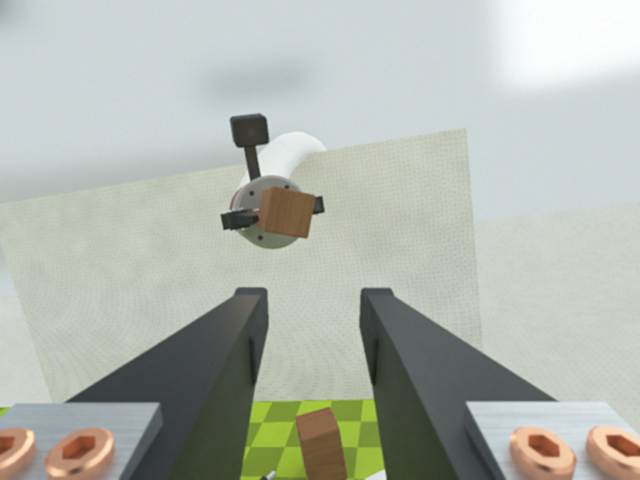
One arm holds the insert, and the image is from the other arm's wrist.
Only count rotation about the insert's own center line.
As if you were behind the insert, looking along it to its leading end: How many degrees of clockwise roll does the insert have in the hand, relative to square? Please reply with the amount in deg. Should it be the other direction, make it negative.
-21
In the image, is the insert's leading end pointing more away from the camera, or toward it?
Toward
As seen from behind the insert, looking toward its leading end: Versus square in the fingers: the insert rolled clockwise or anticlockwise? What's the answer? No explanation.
Anticlockwise
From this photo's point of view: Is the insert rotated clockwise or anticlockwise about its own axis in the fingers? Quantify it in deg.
Clockwise, 21°
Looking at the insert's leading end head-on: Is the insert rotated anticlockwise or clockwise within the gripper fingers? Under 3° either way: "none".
Clockwise
